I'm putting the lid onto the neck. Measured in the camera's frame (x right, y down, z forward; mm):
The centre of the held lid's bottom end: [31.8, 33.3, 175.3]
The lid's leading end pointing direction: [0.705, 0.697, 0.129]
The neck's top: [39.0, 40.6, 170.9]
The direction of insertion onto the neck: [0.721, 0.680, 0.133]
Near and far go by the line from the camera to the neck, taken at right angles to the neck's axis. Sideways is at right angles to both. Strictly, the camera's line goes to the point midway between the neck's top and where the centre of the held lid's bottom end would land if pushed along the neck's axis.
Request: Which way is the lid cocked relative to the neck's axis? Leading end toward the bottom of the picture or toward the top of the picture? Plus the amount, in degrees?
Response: 1° down
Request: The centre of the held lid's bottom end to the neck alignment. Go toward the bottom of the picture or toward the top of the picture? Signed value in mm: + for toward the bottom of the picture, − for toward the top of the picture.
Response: 0.4
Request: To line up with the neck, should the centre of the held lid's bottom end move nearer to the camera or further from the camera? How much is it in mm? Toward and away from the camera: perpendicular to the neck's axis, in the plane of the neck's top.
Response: 5.7 mm nearer
